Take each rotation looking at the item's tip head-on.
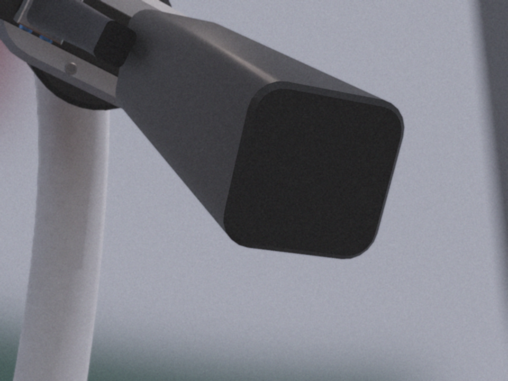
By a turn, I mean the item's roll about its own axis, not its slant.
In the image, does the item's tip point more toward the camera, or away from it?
toward

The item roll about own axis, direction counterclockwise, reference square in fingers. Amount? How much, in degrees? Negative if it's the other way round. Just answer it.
16.3

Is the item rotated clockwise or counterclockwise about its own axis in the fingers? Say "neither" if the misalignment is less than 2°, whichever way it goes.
counterclockwise
